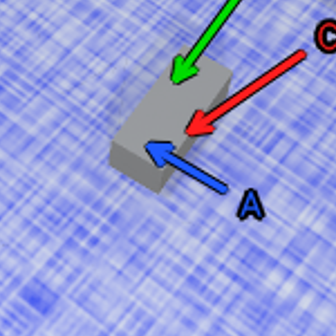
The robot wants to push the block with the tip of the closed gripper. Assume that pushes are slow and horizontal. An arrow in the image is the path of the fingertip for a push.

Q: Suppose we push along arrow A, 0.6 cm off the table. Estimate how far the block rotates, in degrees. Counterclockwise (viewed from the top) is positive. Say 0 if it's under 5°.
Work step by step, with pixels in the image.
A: The push goes from [223, 189] to [150, 146].
In the image, it goes mostly left.
The center of mass is at [171, 117]. Projected to the push's height, it's at [170, 121].
The push's line passes below the center of mass.
Pushing left, below the center of mass, turns it clockwise.
Answer: -27
